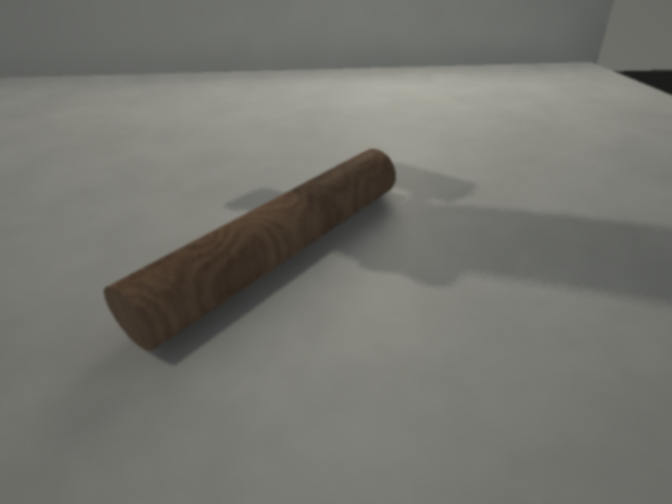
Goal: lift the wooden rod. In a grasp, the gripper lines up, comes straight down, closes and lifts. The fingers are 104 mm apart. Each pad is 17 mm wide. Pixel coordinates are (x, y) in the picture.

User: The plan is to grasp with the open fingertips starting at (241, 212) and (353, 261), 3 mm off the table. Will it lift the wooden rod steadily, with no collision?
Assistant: Yes
